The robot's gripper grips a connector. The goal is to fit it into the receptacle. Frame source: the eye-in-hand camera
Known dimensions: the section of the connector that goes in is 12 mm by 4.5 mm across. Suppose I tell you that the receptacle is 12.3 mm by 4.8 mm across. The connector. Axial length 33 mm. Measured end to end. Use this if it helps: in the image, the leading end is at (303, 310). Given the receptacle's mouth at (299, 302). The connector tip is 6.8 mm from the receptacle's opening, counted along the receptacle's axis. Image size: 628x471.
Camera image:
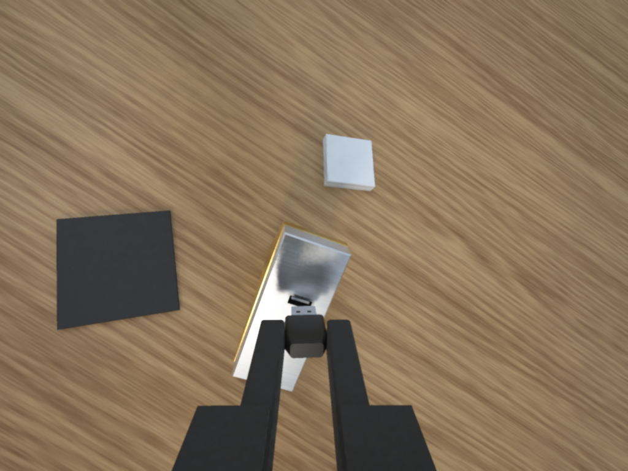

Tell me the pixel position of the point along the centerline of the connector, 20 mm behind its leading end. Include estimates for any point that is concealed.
(305, 332)
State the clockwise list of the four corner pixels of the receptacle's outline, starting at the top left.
(290, 295), (312, 301), (309, 309), (286, 303)
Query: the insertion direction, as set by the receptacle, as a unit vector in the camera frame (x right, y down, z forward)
[-0.07, -0.29, 0.95]
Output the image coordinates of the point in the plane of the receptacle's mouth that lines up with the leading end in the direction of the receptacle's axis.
(302, 303)
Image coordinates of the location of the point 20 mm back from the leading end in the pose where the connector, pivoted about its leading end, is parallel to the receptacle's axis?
(305, 332)
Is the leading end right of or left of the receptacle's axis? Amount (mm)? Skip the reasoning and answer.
1 mm right
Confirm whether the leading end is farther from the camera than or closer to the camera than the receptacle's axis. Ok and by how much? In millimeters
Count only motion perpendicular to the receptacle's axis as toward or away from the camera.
1 mm farther
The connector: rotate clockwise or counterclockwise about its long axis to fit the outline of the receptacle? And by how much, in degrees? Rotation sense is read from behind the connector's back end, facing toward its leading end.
20.1° clockwise
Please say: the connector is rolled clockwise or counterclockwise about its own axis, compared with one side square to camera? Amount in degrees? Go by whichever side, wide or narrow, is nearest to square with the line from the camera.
4.8° clockwise
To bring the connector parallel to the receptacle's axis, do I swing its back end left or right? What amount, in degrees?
0.0°
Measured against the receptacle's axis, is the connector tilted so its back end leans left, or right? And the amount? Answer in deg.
0.0°
